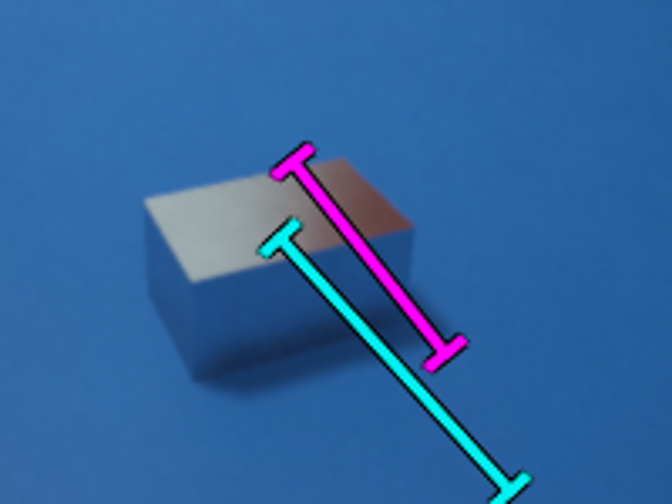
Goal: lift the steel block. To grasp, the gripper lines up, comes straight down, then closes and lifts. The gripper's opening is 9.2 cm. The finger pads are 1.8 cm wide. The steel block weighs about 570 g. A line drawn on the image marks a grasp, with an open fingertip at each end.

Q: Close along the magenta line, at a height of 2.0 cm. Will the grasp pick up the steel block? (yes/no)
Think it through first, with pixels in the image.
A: Open fingertips: (292, 161) and (445, 353)
Way in: clear.
The fingers overlap it by 1.2 cm from their tips.
Width at the pads: 3.7 cm
Once gripped, the pads press on it head-on.
Weight: about 570 g
Center of mass: (274, 262), 2.4 cm horizontally from the middle of where it's gripped
The pads can hold that.
Answer: yes
